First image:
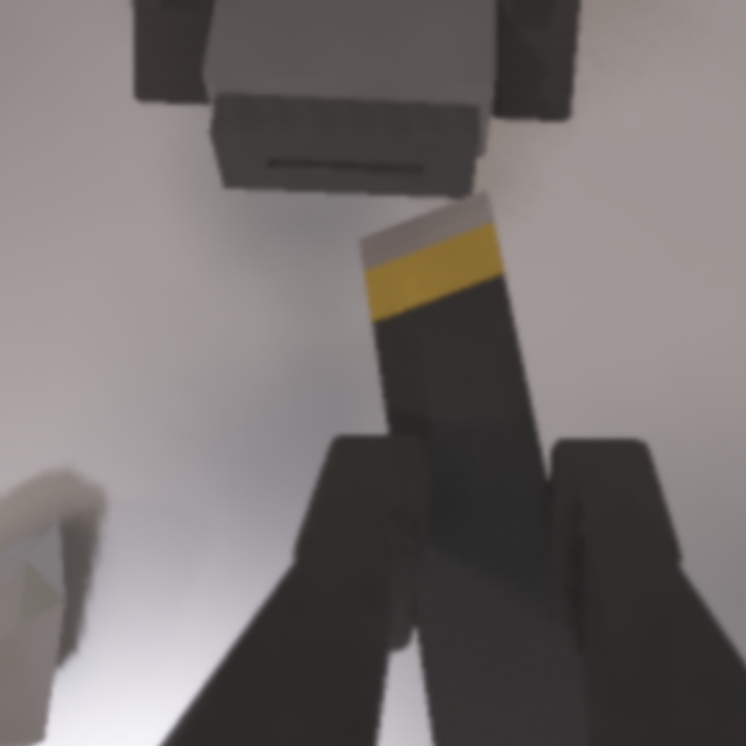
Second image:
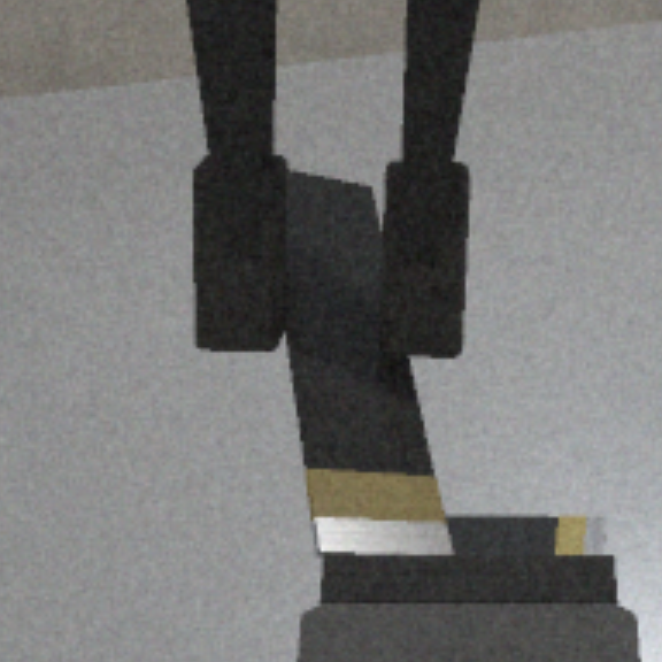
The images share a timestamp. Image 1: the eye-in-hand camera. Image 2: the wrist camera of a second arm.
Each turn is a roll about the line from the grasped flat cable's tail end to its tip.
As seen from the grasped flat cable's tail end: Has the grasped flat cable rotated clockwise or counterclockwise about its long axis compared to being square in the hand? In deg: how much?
counterclockwise, 25.9°
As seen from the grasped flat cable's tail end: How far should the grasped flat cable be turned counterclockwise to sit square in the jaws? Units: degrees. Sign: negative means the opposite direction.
-25.9
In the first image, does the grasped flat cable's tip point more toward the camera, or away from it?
away
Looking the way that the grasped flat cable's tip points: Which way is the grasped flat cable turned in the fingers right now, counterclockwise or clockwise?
counterclockwise
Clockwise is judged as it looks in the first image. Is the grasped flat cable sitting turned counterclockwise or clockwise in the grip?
counterclockwise
